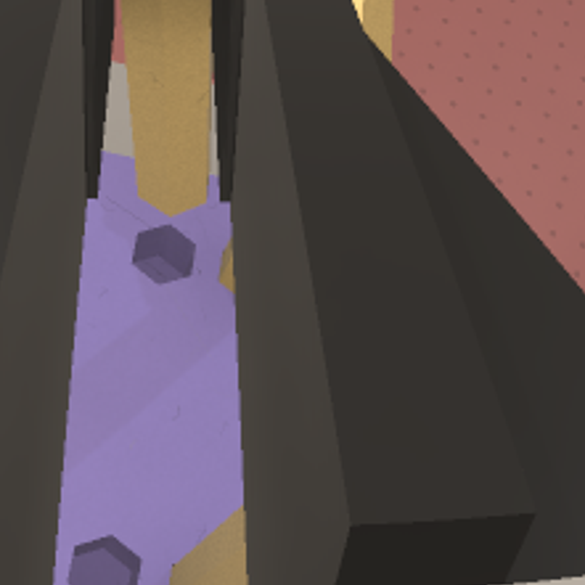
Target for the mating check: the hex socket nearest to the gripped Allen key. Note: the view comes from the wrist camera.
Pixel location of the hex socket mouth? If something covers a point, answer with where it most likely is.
(164, 254)
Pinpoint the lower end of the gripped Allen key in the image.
(174, 184)
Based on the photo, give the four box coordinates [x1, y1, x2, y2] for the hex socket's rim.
[132, 224, 195, 284]
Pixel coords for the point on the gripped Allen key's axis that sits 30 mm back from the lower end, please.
(170, 48)
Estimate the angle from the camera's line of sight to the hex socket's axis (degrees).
26°
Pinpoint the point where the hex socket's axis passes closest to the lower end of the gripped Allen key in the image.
(195, 168)
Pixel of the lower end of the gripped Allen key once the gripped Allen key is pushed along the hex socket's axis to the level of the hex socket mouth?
(146, 268)
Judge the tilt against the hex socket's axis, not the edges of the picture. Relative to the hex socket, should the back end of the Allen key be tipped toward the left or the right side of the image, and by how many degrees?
Toward the right side, 9 degrees
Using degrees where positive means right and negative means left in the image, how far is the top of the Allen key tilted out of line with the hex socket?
-9°
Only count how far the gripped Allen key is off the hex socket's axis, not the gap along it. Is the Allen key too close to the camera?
Yes.
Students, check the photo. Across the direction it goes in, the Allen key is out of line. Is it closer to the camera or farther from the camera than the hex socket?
Closer
